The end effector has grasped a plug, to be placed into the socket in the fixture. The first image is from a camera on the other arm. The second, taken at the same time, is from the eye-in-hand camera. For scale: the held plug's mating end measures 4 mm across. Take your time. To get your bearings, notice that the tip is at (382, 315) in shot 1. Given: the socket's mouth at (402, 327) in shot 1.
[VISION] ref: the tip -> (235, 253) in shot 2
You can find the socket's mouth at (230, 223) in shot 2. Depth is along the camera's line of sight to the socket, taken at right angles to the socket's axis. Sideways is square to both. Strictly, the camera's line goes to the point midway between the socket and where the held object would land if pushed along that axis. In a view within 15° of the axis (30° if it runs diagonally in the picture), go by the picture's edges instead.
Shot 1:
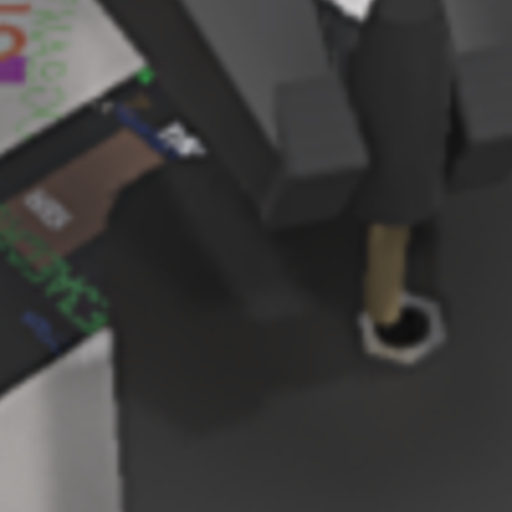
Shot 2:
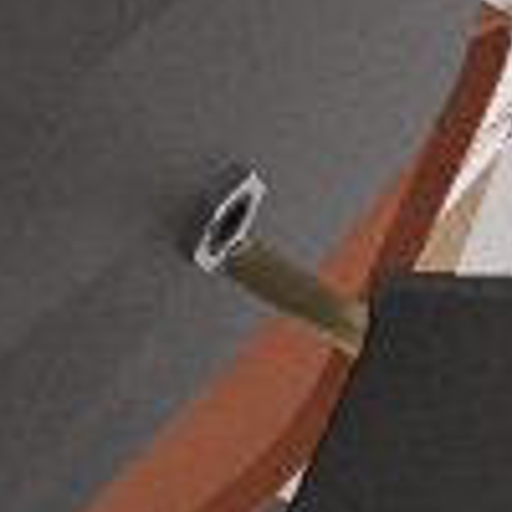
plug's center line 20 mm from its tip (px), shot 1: (392, 180)
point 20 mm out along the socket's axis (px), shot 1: (395, 211)
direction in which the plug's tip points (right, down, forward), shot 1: [-0.11, 0.78, 0.62]
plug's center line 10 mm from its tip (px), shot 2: (332, 314)
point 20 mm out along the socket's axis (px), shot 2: (445, 343)
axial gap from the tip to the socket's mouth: 0.001 m
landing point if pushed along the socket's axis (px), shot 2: (221, 244)
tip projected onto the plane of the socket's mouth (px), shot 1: (382, 323)
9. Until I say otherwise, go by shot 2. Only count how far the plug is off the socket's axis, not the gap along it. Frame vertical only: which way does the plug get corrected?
Toward the top
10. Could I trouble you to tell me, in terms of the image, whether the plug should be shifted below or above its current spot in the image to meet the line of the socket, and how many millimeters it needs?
Above, 2 mm
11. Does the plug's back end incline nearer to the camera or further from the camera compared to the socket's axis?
nearer
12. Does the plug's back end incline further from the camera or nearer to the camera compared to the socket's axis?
nearer
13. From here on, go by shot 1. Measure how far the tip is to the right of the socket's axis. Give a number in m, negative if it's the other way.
-0.002
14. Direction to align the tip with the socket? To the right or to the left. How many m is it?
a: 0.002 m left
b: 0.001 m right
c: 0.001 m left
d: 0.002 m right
d
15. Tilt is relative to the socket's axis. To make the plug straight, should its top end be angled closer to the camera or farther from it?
It should be angled closer to the camera.
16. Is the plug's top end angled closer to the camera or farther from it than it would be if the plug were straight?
It's angled farther from the camera.
